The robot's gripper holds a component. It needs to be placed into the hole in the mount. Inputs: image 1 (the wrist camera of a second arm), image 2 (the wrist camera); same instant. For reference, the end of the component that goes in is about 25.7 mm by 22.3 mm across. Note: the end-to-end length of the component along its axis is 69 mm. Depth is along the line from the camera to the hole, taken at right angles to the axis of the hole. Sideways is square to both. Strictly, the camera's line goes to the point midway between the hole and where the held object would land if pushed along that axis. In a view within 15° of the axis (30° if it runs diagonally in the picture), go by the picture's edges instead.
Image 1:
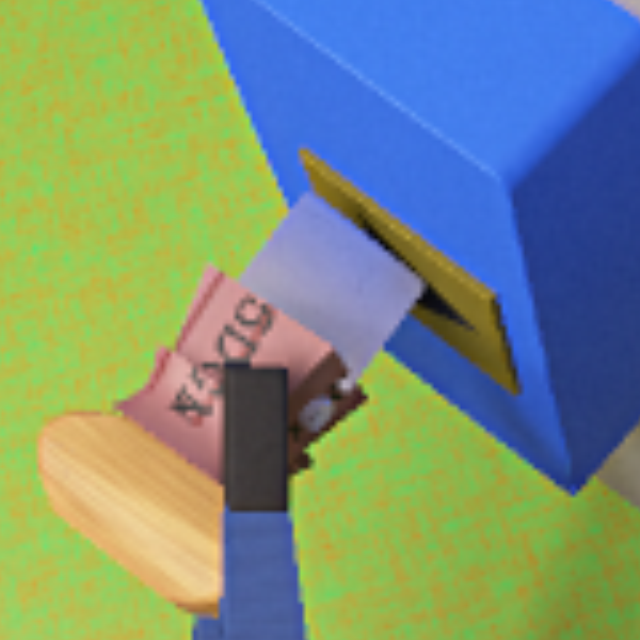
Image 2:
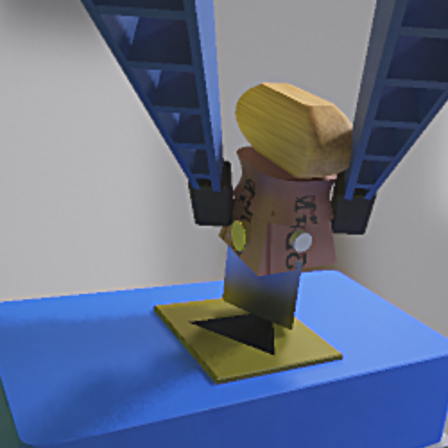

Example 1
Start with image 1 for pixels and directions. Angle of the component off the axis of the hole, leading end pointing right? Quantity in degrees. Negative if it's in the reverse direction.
-7

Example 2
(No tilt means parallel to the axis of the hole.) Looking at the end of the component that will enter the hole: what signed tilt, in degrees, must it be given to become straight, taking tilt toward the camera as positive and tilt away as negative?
-2°

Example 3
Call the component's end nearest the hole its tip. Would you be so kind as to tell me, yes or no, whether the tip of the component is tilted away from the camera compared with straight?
No

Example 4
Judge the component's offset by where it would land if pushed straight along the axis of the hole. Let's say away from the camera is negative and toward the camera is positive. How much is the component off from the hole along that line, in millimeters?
+7.5 mm

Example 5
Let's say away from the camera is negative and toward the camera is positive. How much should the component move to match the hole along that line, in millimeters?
-7.5 mm

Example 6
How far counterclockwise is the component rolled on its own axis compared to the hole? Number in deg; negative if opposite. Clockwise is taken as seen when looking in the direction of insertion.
-2
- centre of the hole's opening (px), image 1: [408, 279]
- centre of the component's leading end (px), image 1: [359, 240]
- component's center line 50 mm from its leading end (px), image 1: [185, 473]
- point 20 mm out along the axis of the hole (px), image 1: [331, 359]
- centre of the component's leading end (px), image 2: [268, 306]
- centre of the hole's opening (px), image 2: [245, 328]
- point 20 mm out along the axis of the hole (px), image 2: [254, 265]
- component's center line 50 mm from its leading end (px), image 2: [288, 156]
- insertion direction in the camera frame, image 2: [-0.15, 0.97, 0.20]
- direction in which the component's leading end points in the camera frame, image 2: [-0.13, 0.93, 0.33]
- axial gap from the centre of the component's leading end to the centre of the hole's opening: 0.0029 m
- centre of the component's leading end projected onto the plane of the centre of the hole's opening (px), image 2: [267, 314]
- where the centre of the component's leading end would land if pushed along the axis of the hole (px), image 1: [371, 228]

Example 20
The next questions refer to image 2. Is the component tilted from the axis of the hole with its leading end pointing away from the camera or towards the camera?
away

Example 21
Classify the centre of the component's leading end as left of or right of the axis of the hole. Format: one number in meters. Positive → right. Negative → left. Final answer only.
0.0061

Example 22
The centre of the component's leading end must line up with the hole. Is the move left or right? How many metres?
left, 0.0061 m
